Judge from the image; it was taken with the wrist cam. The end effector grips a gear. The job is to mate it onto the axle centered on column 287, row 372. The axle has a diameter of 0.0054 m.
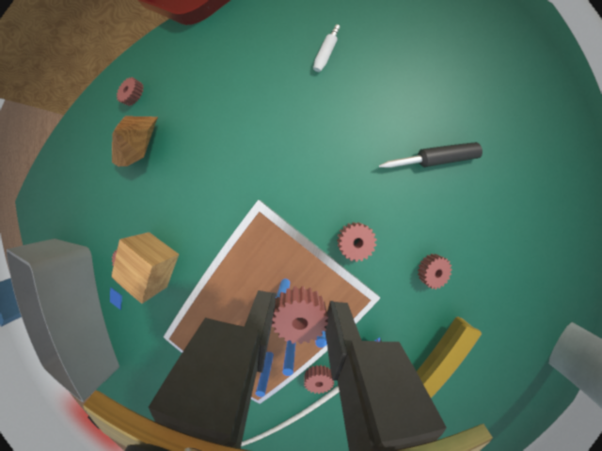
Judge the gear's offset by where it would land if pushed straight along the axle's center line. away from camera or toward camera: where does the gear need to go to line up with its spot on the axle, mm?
away from camera, 40 mm
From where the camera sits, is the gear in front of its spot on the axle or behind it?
in front
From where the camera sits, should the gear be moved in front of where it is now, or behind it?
behind
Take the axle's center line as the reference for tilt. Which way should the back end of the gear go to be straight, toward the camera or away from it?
Toward the camera, by 6.2°.
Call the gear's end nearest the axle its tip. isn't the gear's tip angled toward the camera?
yes
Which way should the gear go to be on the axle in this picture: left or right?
left
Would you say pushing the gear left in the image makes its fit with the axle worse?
No
